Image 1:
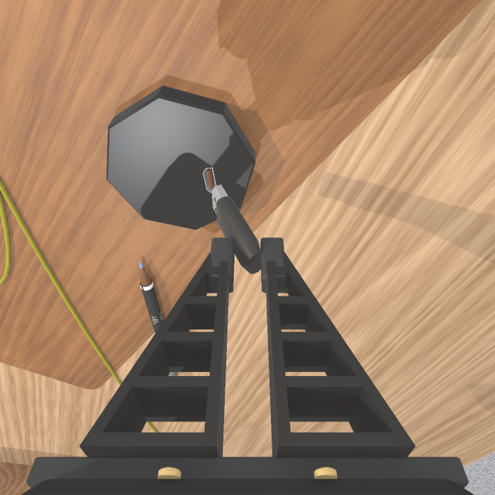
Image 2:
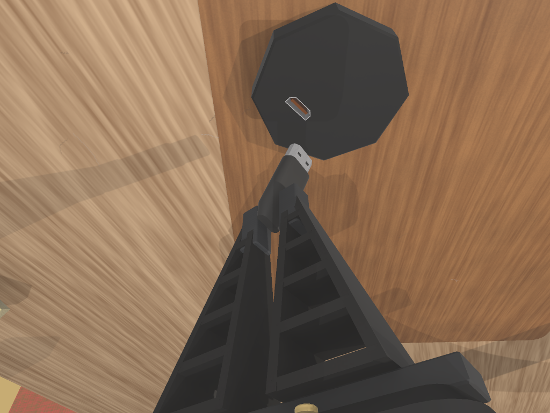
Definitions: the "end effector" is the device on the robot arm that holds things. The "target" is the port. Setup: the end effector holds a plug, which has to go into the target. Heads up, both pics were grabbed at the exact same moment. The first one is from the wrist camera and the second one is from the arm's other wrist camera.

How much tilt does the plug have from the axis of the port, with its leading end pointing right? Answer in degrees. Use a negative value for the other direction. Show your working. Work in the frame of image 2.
Leading end at (302, 154)
30 mm back along its center line: (279, 201)
If it were straight, that would be at (307, 197)
The difference has a component of 29.3 px left
At about 2.42 px/mm, that's 29.3 / 2.42 = 12.1 mm
Its rear end leans asin(12.1 / 30) = 24° that way, so its leading end points right
Answer: +24
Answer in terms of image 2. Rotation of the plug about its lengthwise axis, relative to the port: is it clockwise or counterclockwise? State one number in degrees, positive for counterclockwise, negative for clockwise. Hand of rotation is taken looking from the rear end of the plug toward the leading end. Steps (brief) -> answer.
Across its leading end, its midline runs from (294, 143) to (311, 164)
Matched to the port, that would run from (292, 143) to (312, 164)
So it's rolled about 7° clockwise
Answer: -7
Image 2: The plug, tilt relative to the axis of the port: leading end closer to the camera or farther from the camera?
Closer
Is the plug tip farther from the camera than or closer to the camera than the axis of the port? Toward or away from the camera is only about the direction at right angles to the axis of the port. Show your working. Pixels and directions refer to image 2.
Image 2: leading end at (302, 154), port at (299, 107)
Image 1: leading end at (216, 197), port at (210, 180)
Let g be the gap along the axis, d the offset away from image 2's camera, and s the offset to the right in image 2
s ≈ -1.0 mm
In image 2 it looks 20.9 mm out along the axis: 0.48 g + 0.88 d = 20.9
In image 1 it looks 6.9 mm out along the axis: 0.53 g - 0.8 d - 0.28 s = 6.9
Solving: g = 26.5 mm, d = 9.3 mm
Answer: Farther
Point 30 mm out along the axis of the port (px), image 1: (205, 216)
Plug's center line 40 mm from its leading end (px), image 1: (253, 260)
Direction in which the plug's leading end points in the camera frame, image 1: [-0.40, -0.68, 0.61]
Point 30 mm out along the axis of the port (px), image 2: (303, 141)
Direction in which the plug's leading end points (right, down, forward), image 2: [0.37, -0.75, 0.55]
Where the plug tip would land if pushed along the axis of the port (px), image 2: (299, 124)
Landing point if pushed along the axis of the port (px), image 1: (220, 167)
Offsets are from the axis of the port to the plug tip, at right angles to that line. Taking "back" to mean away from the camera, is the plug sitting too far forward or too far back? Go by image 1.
too far forward
